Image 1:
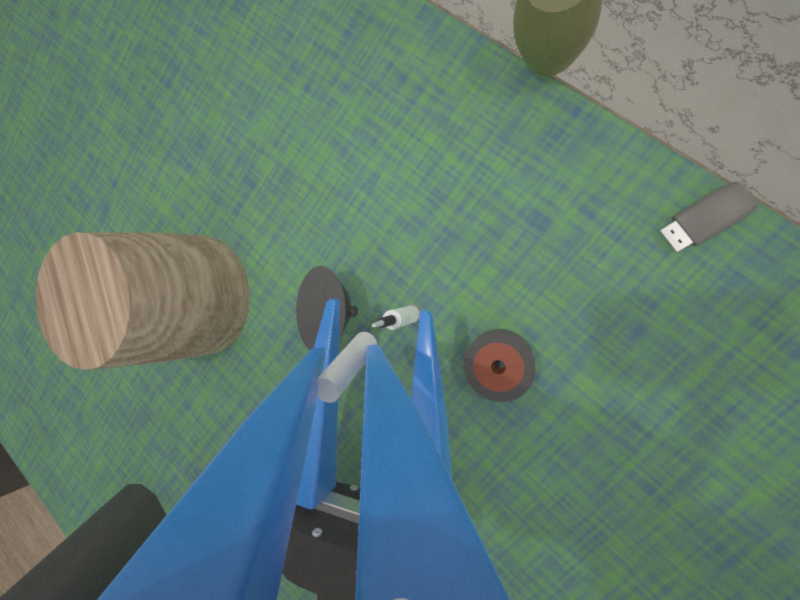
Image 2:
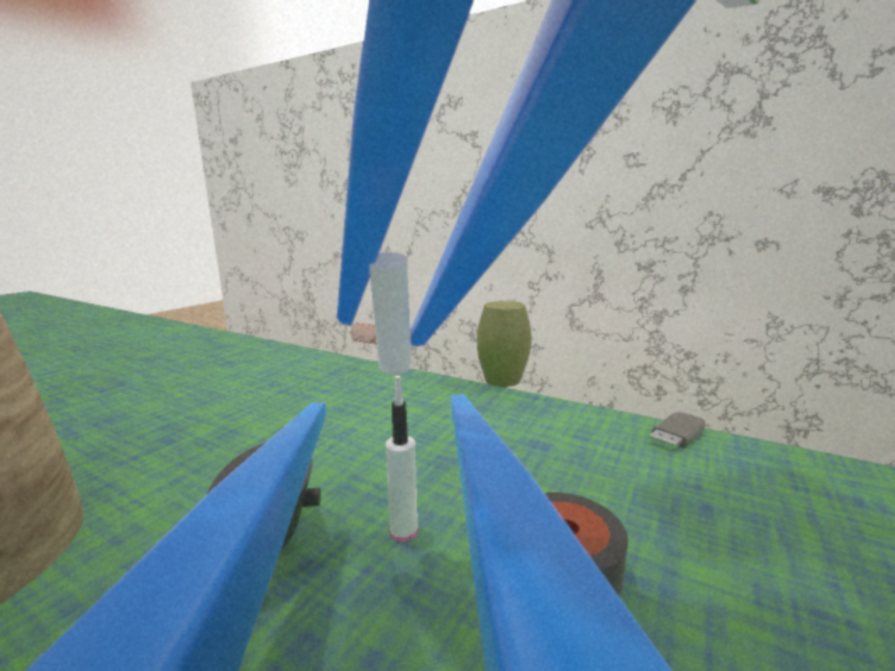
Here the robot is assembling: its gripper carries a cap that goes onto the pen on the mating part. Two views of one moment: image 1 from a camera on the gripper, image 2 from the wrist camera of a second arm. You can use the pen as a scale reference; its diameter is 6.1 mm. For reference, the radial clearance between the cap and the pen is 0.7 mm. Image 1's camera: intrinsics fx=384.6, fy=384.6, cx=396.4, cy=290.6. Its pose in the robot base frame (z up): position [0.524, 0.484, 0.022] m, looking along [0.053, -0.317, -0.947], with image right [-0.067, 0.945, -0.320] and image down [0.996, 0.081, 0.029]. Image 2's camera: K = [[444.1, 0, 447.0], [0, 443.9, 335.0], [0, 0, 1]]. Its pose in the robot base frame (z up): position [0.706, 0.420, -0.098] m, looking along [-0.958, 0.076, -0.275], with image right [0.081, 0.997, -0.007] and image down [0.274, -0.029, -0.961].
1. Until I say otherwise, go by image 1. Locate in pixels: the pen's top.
(373, 325)
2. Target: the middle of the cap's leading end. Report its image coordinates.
(366, 342)
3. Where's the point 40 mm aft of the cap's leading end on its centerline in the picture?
(325, 390)
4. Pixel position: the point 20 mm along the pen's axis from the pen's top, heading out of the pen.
(357, 330)
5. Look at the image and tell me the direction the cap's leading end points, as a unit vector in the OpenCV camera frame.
[0.33, -0.36, 0.87]
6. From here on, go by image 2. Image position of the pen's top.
(397, 376)
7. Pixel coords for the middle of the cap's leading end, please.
(395, 364)
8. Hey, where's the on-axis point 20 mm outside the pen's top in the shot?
(395, 324)
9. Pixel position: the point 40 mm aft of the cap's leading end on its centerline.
(387, 260)
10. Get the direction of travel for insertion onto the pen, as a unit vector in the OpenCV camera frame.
[0.01, 0.96, 0.28]
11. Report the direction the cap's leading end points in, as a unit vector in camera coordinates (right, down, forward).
[-0.01, 0.81, 0.58]
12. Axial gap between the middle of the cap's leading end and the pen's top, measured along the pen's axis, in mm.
7.4 mm
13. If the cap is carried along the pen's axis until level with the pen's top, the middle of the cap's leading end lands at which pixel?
(396, 384)
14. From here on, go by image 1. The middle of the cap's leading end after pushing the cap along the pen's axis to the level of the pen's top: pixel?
(372, 339)
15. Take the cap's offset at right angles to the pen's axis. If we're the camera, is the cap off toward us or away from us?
away from us
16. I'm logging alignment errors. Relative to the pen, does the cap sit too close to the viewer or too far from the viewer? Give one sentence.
It sits too far from the viewer.
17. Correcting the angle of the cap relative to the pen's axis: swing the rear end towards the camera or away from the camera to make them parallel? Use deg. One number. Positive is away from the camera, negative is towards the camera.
-9
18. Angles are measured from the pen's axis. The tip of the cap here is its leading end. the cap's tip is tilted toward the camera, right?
yes
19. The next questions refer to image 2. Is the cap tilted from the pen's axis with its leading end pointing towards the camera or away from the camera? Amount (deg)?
away, 20 degrees
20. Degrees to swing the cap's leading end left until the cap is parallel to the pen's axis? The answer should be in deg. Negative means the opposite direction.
1
